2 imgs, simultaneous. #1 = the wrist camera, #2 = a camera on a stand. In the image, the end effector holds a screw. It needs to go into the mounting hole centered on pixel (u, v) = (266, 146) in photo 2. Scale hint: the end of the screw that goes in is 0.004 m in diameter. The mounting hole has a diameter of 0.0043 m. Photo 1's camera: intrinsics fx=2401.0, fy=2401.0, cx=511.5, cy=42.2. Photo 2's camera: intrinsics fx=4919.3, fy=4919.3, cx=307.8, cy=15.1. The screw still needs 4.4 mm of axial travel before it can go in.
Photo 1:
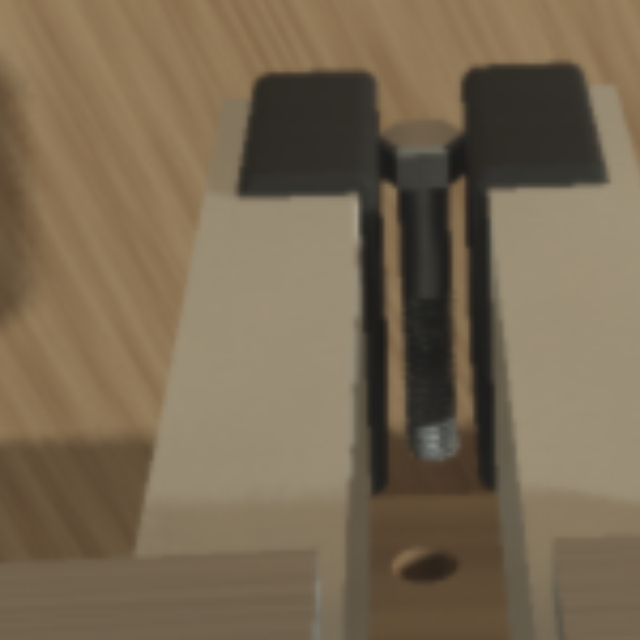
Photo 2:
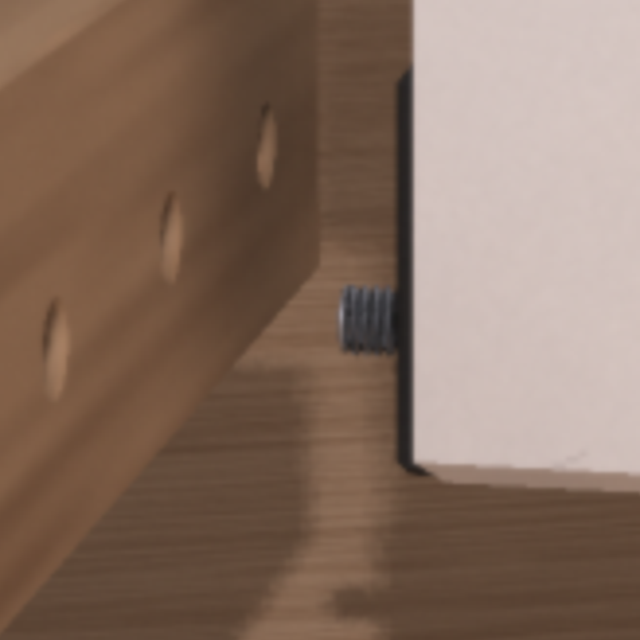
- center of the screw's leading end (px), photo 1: (432, 448)
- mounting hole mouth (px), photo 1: (425, 564)
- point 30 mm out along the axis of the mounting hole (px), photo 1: (411, 181)
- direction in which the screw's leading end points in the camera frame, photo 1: [0.02, 0.95, 0.32]
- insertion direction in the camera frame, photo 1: [0.02, 0.95, 0.32]
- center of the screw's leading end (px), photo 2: (343, 319)
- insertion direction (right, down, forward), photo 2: [-0.98, -0.03, 0.19]
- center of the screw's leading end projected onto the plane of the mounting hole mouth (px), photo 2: (265, 316)
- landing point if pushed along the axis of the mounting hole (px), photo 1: (434, 499)
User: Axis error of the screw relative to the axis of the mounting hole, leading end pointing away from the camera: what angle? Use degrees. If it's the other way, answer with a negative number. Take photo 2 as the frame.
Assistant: 0
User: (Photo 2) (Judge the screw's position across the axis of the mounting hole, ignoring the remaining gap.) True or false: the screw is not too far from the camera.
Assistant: False
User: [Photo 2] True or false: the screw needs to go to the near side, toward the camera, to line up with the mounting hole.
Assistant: True
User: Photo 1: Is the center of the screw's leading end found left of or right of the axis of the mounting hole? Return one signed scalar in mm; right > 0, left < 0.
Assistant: 0.8
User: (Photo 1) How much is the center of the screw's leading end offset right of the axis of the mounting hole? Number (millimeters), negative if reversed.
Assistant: 0.8
